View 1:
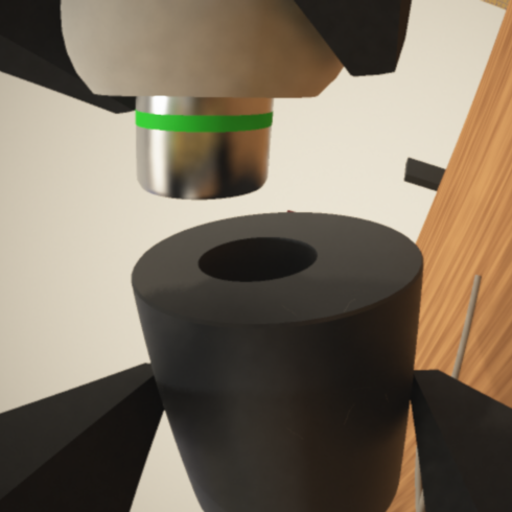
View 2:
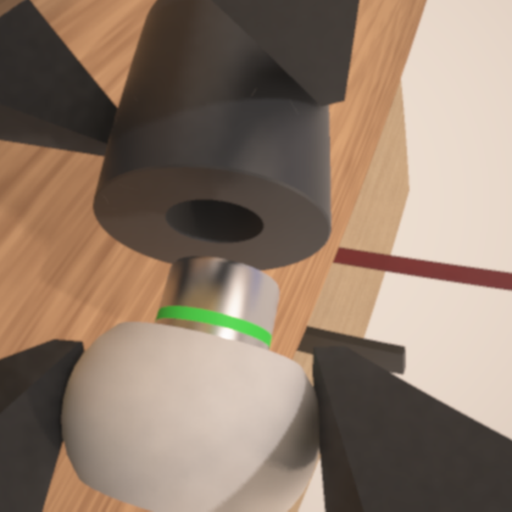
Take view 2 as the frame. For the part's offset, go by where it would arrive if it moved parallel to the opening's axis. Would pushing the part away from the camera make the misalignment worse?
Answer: No
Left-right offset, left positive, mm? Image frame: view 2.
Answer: -3.7 mm
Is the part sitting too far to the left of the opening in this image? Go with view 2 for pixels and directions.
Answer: No
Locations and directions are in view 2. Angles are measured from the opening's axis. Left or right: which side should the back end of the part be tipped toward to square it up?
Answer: Right
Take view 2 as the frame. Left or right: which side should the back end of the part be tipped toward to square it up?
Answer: Right
